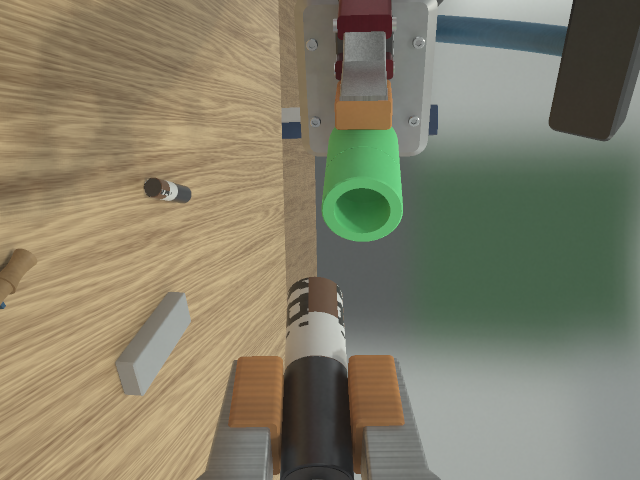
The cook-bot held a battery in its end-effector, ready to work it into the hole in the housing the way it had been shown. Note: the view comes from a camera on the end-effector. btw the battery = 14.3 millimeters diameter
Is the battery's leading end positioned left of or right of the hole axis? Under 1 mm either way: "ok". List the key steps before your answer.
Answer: Tip at [314, 295], hole at [361, 211]
Gap along the axis ≈ 27.0 mm
Pushed straight in, it lands at [321, 230]
Its miss has a component of 39.1 px left
Scale that way ≈ 3.44 px/mm
Offset = 39.1 / 3.44 = 11.4 mm
Answer: Left
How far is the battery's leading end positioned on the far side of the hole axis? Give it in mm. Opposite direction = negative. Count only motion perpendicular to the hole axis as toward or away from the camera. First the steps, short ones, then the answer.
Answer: Tip at [314, 295], hole at [361, 211]
Gap along the axis ≈ 27.0 mm
Pushed straight in, it lands at [321, 230]
Its miss has a component of 21.2 px away from the camera
Scale that way ≈ 2.71 px/mm
Offset = 21.2 / 2.71 = 7.8 mm
Answer: 7.8
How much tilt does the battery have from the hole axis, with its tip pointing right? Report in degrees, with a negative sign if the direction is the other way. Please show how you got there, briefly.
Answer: Tip at [314, 295]
30 mm back along its center line: [316, 394]
If it were straight, that would be at [304, 394]
The difference has a component of 11.4 px right
At about 4.58 px/mm, that's 11.4 / 4.58 = 2.5 mm
Its rear end leans asin(2.5 / 30) = 5° that way, so its tip points left
Answer: -5
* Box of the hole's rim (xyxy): [333, 188, 390, 233]
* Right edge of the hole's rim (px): [390, 213]
